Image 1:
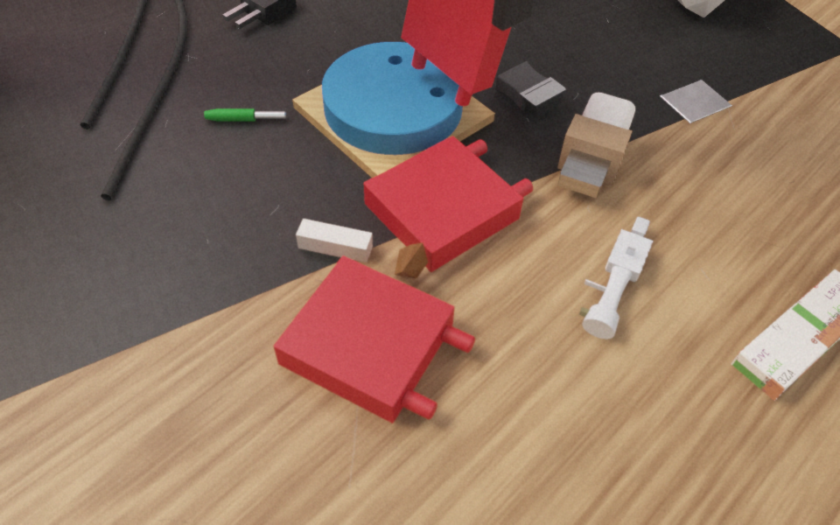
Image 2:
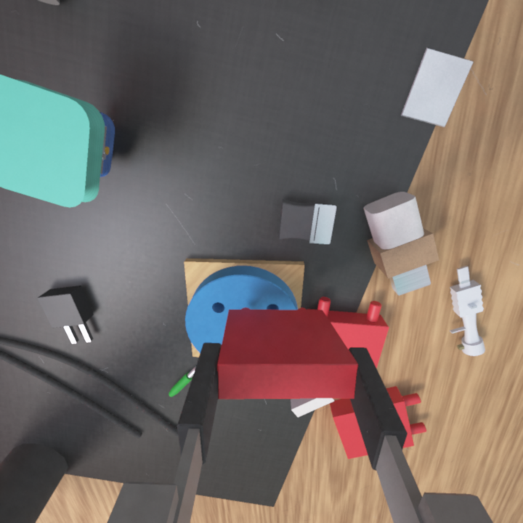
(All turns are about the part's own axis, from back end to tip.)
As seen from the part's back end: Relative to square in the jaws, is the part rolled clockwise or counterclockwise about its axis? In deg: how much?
0 degrees
